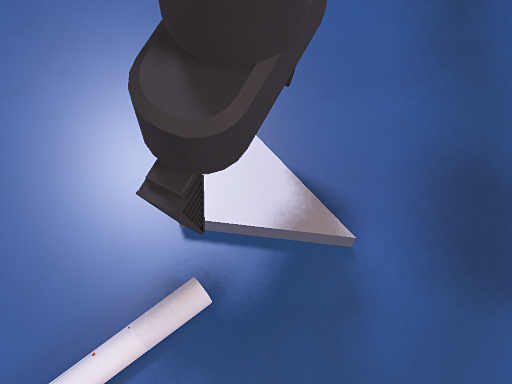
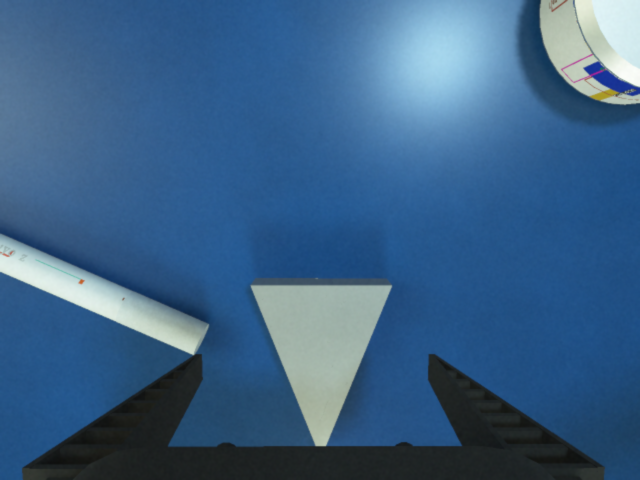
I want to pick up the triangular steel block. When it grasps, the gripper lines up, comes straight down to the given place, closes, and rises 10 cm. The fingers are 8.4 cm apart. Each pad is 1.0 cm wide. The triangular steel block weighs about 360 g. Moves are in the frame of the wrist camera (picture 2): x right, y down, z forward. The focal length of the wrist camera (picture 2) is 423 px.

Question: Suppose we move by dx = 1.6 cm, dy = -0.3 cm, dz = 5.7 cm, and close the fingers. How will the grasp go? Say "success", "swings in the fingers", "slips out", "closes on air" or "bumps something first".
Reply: success
